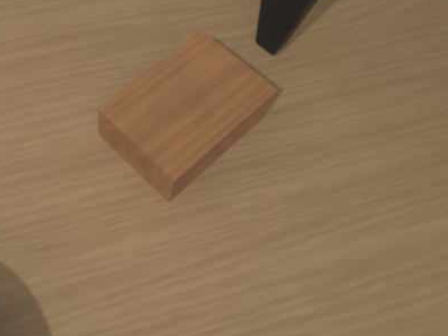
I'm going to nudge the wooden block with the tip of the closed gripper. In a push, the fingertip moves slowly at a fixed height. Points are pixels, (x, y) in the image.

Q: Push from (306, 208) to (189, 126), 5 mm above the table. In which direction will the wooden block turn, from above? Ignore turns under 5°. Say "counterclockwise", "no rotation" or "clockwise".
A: no rotation
